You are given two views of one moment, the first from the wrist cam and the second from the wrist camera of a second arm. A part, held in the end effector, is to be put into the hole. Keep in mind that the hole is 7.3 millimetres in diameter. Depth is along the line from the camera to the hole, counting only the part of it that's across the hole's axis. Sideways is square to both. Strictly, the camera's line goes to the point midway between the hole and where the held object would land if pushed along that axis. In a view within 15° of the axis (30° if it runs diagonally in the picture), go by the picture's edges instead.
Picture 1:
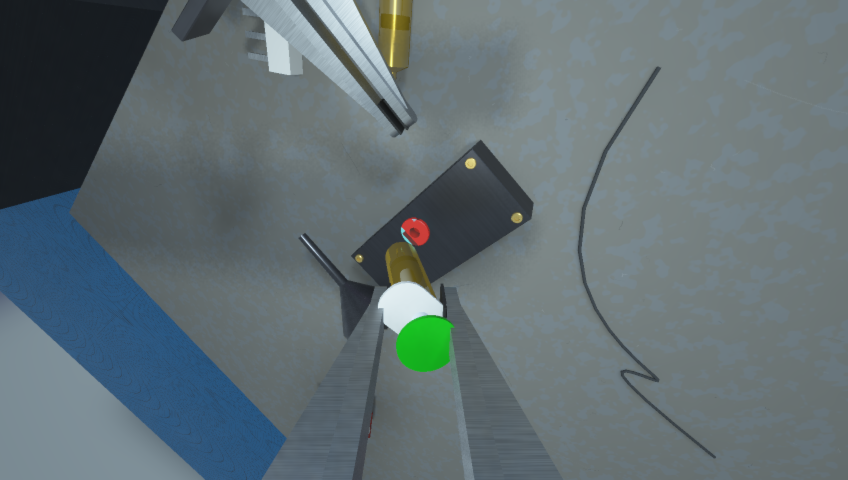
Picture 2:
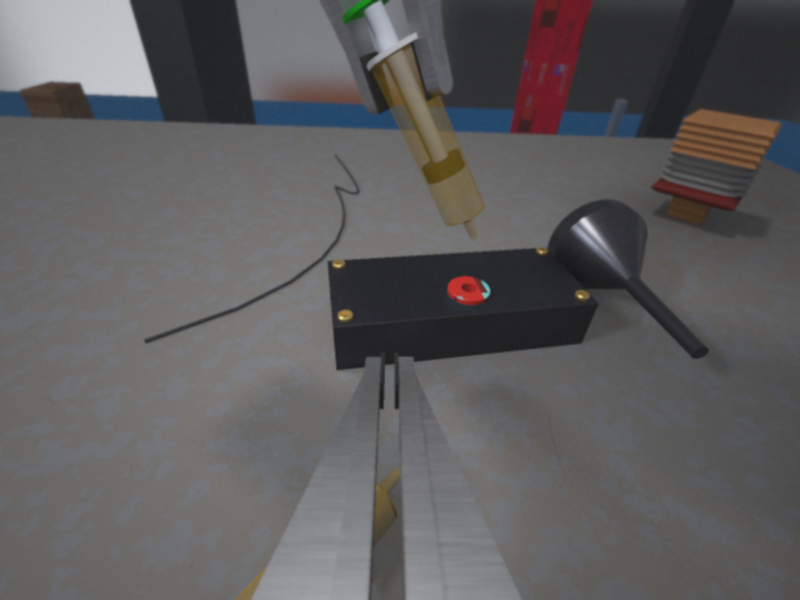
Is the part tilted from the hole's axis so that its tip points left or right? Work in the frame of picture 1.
Left

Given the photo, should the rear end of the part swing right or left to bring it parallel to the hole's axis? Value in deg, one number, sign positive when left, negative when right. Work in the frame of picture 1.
17.6

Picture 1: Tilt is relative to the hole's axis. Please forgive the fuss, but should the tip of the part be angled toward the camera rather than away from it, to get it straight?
Yes

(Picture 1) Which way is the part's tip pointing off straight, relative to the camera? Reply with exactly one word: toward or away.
away

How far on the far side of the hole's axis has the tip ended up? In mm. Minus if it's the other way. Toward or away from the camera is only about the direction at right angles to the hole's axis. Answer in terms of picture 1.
-2

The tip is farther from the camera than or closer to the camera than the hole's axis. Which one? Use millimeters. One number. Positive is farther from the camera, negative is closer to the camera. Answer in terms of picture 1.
-2
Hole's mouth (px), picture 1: (414, 232)
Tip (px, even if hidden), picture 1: (399, 249)
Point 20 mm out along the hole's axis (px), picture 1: (402, 247)
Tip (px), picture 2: (474, 237)
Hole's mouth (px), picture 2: (469, 287)
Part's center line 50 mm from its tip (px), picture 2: (422, 120)
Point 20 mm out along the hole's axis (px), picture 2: (476, 249)
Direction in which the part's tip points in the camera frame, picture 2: [0.46, 0.78, 0.42]
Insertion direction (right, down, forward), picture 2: [-0.04, 0.80, 0.60]
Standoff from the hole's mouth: 26 mm
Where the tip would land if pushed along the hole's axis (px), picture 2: (465, 289)
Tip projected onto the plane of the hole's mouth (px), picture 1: (415, 230)

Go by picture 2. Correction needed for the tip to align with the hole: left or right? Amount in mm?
Right, 1 mm
